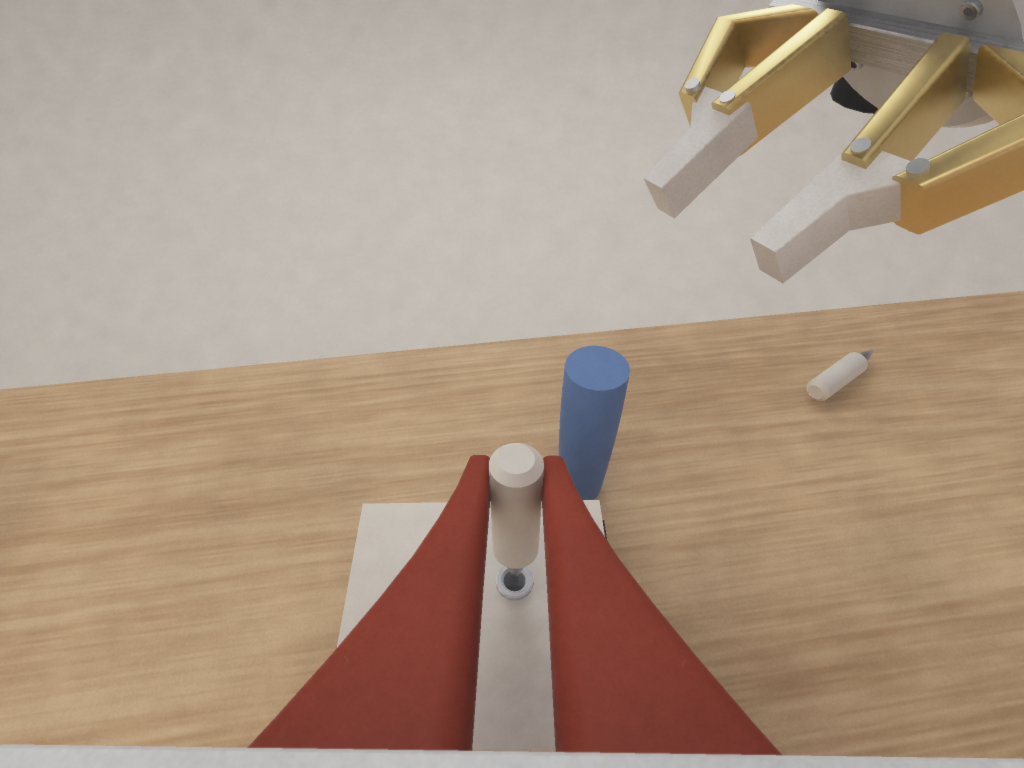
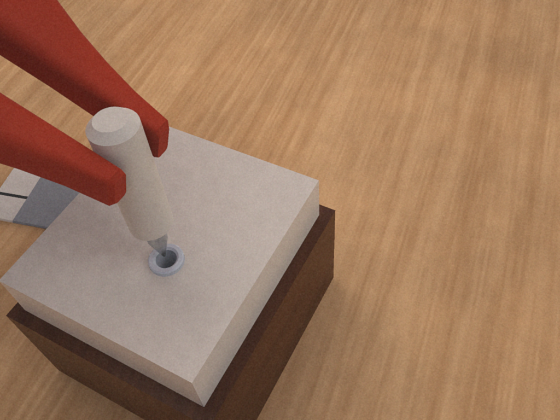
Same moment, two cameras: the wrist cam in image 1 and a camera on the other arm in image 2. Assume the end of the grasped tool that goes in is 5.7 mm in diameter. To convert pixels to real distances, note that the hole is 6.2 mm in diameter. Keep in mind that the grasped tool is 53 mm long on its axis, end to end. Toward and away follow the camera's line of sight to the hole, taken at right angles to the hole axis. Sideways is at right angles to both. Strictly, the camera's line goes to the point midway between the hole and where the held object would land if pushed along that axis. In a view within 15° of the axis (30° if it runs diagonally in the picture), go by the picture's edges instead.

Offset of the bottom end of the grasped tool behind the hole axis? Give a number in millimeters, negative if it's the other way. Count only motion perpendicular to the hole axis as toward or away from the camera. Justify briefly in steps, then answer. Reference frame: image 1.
Image 1: tip at [515, 576], hole at [514, 579]
Image 2: tip at [164, 255], hole at [165, 257]
Let g be the gap along the axis, d the offset away from image 1's camera, and s the offset to the right in image 1
s ≈ 0.2 mm
In image 1 it looks 0.7 mm out along the axis: 0.44 g + 0.9 d = 0.7
In image 2 it looks 0.8 mm out along the axis: 0.58 g - 0.67 d - 0.46 s = 0.8
Solving: g = 1.6 mm, d = 0.0 mm
=> 0.0

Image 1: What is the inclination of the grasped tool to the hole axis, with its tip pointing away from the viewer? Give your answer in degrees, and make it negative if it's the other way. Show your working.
Tip at [515, 576]
50 mm back along its center line: [516, 468]
If it were straight, that would be at [517, 468]
The difference has a component of 0.3 px away from the viewer
At about 3.74 px/mm, that's 0.3 / 3.74 = 0.1 mm
Its rear end leans asin(0.1 / 50) = 0° that way
=> 0
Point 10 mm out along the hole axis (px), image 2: [157, 238]
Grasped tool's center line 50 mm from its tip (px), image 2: [114, 130]
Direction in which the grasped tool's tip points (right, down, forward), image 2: [0.06, 0.61, 0.79]
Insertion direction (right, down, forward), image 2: [0.06, 0.60, 0.79]
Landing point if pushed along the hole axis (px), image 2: [165, 258]
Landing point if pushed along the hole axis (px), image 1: [515, 579]
